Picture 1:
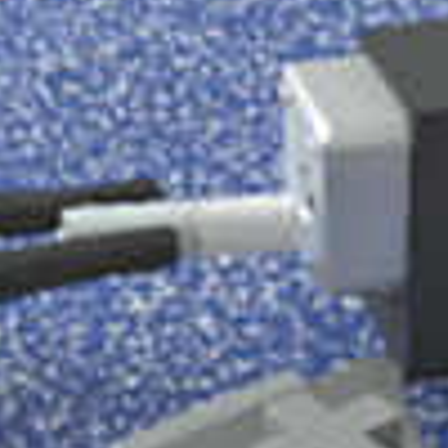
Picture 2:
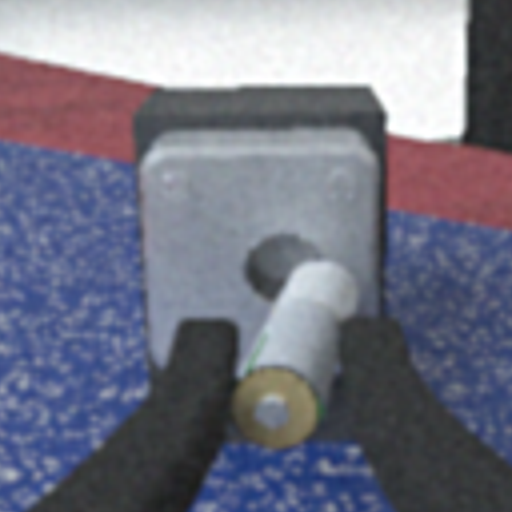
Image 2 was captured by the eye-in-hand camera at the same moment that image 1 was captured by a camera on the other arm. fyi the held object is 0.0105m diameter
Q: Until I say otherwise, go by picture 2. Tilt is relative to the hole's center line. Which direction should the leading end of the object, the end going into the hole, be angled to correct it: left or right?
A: left
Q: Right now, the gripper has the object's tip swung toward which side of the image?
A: Right
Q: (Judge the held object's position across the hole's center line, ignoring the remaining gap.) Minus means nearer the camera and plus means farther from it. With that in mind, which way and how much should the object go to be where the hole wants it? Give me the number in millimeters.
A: -3.2 mm
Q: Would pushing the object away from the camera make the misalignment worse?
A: Yes
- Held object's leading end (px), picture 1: (296, 223)
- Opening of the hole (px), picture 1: (306, 193)
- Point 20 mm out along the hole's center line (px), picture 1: (203, 208)
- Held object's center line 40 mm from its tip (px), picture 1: (86, 237)
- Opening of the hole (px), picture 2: (283, 270)
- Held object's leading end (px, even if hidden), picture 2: (322, 294)
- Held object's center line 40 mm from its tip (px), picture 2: (279, 395)
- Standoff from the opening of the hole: 3.2 mm
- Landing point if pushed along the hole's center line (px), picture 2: (321, 288)
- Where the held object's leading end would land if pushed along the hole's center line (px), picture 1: (313, 220)
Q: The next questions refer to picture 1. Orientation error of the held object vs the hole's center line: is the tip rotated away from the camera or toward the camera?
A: Toward
